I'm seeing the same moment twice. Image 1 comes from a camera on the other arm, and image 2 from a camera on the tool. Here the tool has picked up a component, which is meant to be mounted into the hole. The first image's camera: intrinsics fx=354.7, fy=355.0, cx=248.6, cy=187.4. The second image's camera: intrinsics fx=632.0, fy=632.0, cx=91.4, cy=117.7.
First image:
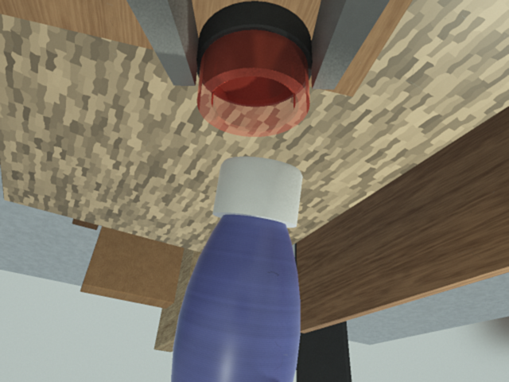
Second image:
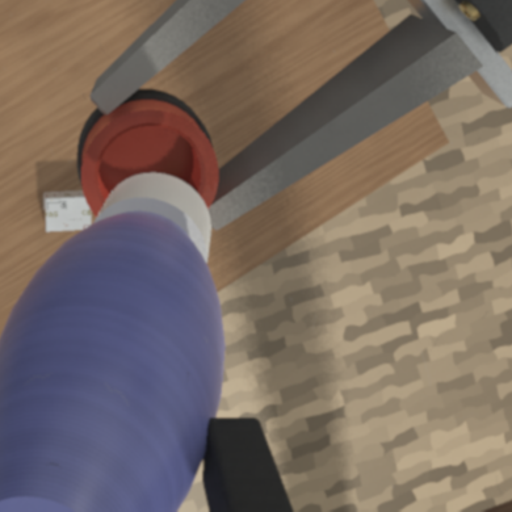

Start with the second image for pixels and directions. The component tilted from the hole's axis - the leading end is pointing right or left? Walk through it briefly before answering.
Leading end at (156, 222)
50 mm back along its center line: (111, 356)
If it were straight, that would be at (189, 346)
The difference has a component of 78.3 px left
At about 6.62 px/mm, that's 78.3 / 6.62 = 11.8 mm
Its back end leans asin(11.8 / 50) = 14° that way, so its leading end points right
Final answer: right

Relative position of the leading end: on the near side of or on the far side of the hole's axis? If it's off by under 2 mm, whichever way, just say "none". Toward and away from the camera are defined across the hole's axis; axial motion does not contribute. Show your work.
The second image: leading end at (156, 222), hole at (149, 177)
The first image: leading end at (261, 168), hole at (253, 107)
Let g be the gap along the axis, d the offset away from the second image's camera, and s the offset to the right in the second image
s ≈ -1.5 mm
In the second image it looks 10.2 mm out along the axis: 0.31 g + 0.95 d + 0.01 s = 10.2
In the first image it looks 17.9 mm out along the axis: 0.81 g + 0.26 d - 0.53 s = 17.9
Solving: g = 19.7 mm, d = 4.3 mm
Final answer: far side
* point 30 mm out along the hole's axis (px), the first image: (250, 196)
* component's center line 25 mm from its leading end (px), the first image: (249, 252)
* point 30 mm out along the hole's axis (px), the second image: (162, 220)
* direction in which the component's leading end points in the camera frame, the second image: [0.23, -0.25, 0.94]
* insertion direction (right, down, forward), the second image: [0.00, -0.21, 0.98]
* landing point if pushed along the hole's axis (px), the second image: (148, 193)
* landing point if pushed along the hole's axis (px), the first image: (262, 113)
